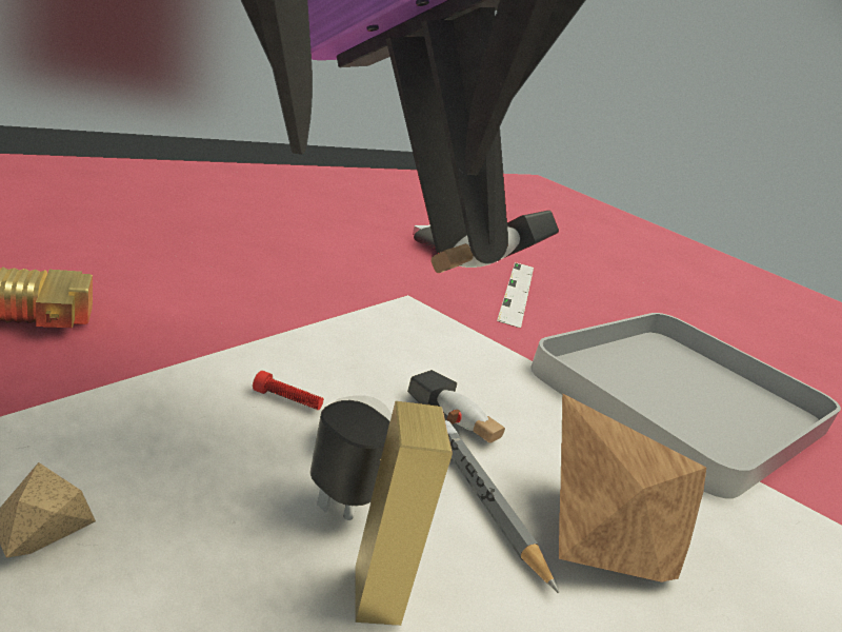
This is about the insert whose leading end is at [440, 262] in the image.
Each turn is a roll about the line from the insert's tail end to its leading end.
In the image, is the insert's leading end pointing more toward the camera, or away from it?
toward

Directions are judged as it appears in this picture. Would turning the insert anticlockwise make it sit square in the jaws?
no

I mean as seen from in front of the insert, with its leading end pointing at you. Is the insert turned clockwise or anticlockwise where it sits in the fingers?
anticlockwise
